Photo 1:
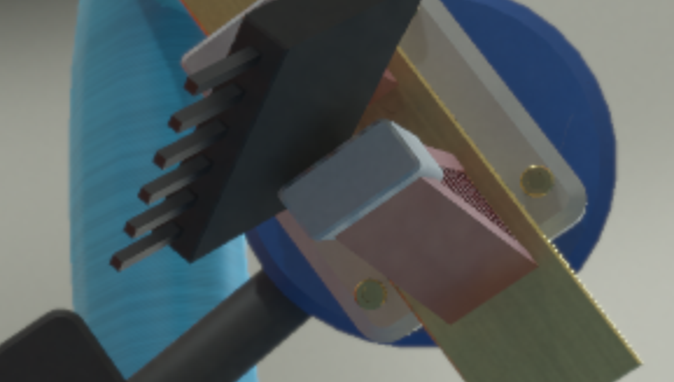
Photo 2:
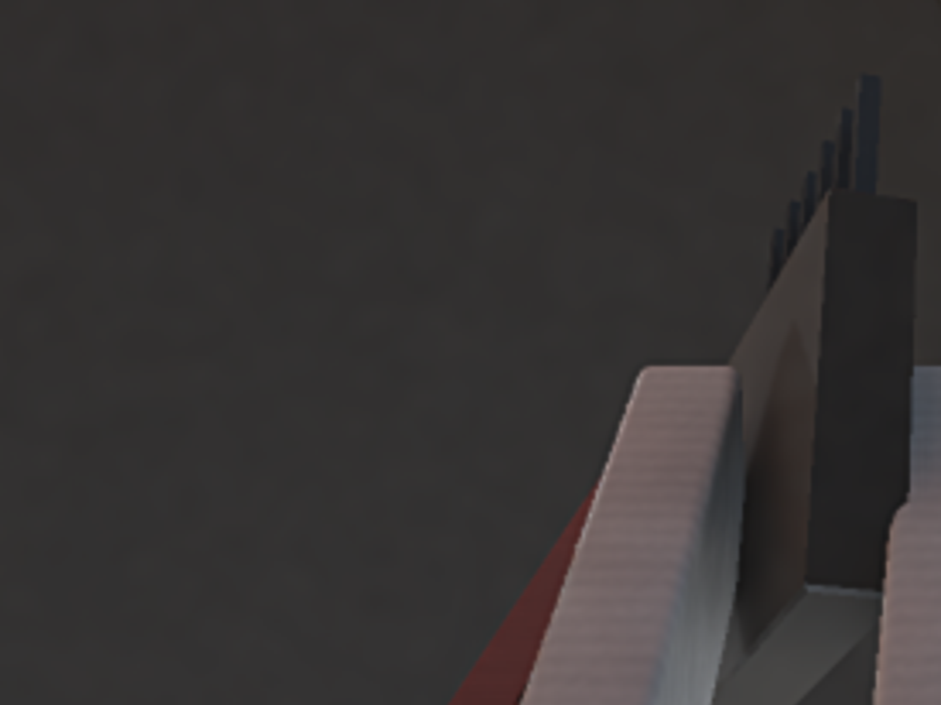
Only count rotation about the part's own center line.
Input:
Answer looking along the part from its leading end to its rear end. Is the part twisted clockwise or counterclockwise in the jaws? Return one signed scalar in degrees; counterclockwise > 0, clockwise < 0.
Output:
19
